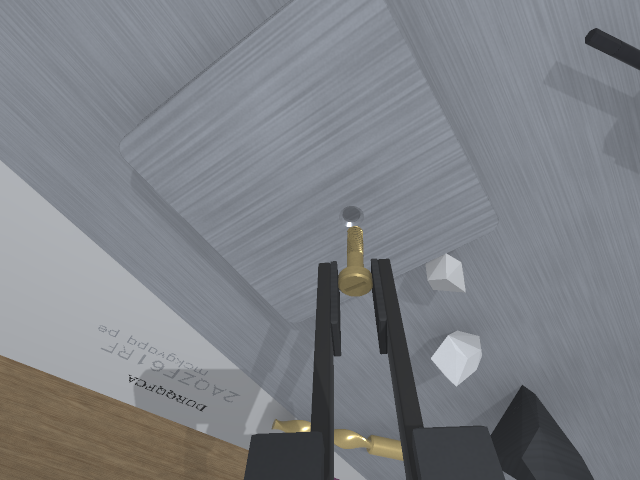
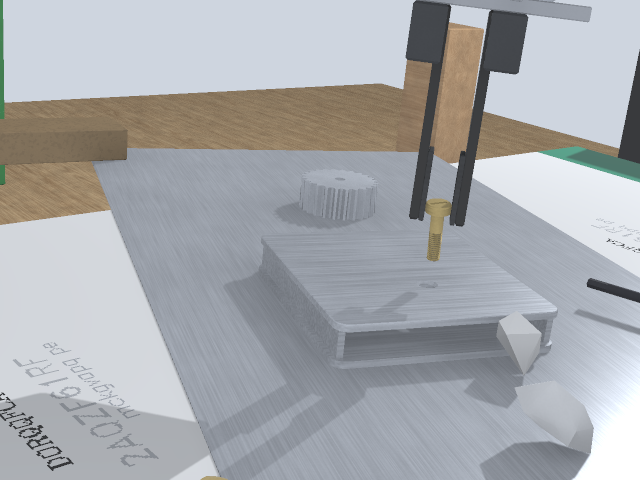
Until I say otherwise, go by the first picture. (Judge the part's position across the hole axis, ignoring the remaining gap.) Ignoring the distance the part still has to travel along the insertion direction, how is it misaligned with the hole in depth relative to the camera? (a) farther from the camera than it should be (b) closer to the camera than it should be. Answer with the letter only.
b
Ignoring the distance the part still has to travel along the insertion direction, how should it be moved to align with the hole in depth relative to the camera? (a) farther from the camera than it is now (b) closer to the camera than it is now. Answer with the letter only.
a
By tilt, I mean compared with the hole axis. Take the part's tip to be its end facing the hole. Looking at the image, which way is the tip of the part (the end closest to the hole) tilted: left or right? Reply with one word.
right
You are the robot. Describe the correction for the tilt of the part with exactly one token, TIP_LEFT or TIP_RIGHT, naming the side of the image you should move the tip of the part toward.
TIP_LEFT
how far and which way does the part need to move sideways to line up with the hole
1.1 mm left
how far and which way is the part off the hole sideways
1.1 mm right
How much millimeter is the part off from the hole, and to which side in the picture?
1.1 mm to the right
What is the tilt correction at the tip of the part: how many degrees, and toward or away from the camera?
8° away from the camera
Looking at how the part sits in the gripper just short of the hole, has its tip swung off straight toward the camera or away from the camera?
Its tip has swung 8° toward the camera.
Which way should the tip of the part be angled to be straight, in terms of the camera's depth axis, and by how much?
Away from the camera, 8°
